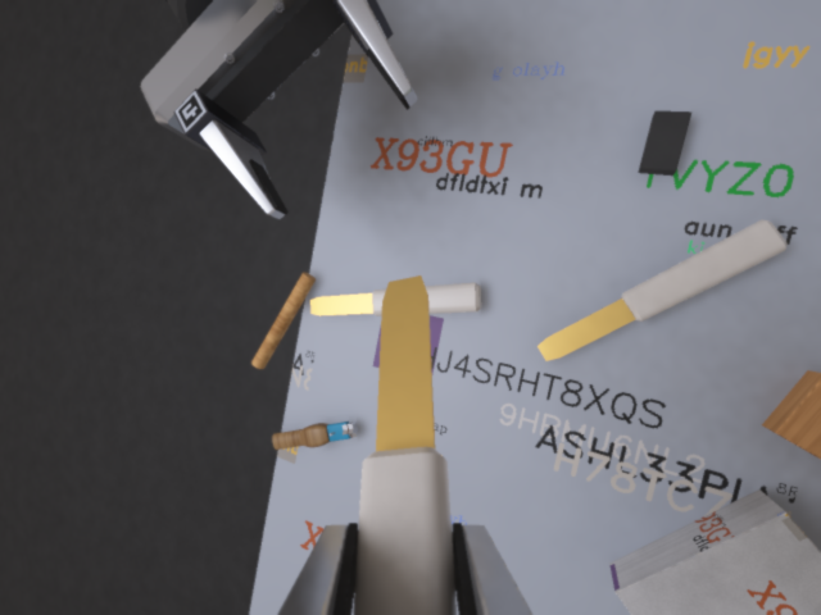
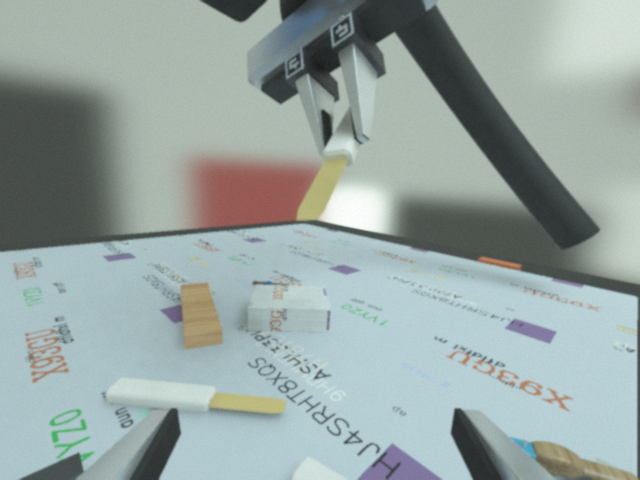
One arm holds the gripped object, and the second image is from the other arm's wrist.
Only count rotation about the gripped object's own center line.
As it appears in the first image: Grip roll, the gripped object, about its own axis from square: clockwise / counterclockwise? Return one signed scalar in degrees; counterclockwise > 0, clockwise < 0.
+17
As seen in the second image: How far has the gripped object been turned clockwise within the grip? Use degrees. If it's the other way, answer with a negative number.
+17
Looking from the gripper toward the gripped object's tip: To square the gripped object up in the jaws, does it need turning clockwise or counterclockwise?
clockwise
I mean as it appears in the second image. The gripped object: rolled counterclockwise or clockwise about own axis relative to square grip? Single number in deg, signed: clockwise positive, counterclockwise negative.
+17
